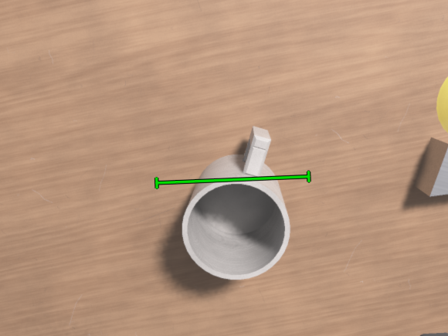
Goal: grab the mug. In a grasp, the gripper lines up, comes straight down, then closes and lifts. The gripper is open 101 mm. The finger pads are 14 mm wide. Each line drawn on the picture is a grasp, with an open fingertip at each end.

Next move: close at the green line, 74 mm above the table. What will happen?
It slips out as the fingers close.
